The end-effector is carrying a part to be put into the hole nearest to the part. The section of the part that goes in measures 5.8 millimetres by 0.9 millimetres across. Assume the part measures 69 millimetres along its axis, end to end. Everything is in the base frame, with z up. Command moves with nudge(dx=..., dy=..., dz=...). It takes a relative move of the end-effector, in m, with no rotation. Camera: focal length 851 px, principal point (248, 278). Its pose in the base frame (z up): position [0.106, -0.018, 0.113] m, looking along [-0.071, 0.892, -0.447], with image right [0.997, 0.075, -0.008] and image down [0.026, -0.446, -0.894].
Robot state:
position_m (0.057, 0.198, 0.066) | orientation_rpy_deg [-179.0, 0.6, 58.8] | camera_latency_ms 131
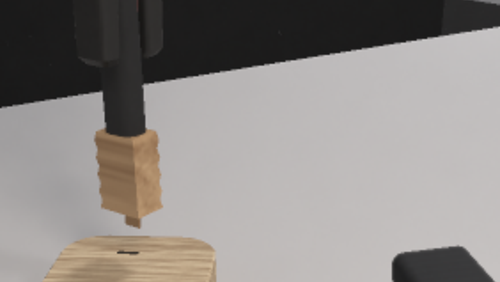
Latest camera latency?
131 ms
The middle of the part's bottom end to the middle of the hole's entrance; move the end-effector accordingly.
nudge(dx=-0.002, dy=0.000, dz=-0.008)
